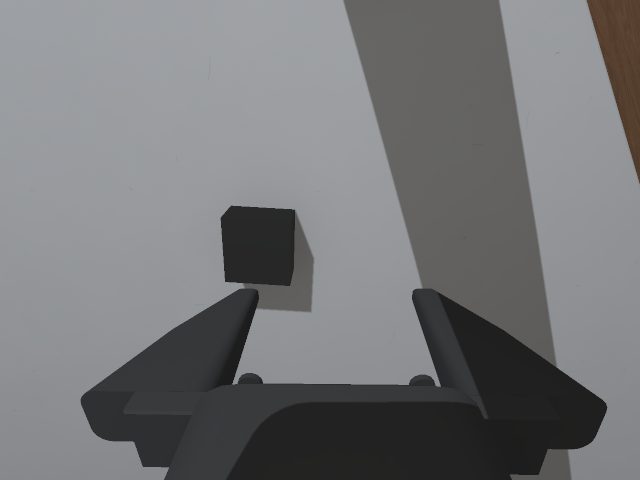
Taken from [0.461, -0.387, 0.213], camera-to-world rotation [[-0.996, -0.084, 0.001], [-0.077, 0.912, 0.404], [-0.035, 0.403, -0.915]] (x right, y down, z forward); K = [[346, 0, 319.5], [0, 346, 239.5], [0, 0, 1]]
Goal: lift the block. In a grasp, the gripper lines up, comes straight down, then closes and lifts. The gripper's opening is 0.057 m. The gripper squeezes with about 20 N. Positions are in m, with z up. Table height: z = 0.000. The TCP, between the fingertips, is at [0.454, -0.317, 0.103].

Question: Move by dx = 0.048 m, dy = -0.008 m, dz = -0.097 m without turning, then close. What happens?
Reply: The fingers miss it, and close on air.

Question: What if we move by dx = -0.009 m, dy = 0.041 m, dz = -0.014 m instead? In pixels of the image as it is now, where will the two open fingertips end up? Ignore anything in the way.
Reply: [283, 355] and [408, 356]

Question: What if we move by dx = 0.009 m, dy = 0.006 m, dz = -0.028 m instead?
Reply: [250, 270] and [376, 270]
